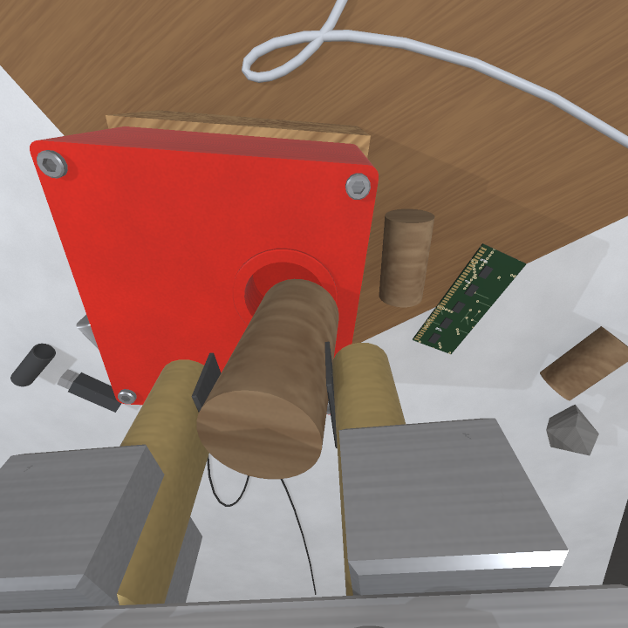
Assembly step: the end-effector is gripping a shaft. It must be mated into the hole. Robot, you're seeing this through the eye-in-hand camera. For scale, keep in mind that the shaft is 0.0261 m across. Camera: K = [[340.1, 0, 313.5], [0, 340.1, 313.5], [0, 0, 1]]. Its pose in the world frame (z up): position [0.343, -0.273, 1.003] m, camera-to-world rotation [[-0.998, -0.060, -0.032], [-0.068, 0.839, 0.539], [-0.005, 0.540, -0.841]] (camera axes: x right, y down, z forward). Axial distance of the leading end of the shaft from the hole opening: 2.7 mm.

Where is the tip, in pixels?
(299, 315)
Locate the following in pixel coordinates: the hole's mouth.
(284, 299)
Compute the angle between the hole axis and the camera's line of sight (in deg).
31
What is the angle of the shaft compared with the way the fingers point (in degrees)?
8
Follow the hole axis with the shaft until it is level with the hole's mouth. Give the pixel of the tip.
(299, 310)
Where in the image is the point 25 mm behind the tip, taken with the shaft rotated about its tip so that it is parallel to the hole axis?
(295, 365)
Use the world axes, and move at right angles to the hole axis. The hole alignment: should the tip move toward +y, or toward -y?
-y
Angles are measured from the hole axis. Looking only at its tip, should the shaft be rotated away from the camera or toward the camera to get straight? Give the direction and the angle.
Toward the camera, 2°
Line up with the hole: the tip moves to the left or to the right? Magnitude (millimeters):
5 mm left
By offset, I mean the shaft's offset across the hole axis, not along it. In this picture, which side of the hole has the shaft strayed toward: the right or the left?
It has strayed toward the right.
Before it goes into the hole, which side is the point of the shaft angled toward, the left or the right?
It's angled toward the right.
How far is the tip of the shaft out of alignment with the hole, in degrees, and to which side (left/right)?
7 degrees, right
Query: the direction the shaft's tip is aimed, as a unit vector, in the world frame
[-0.13, 0.04, -0.99]
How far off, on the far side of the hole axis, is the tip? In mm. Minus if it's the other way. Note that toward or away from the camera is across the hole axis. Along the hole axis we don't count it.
4
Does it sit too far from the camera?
Yes.
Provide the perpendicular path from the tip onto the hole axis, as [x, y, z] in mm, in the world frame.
[5.1, -4.1, 0.0]
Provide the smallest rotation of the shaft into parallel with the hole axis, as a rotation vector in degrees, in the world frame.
[-2, -7, 0]
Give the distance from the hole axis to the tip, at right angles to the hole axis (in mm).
7
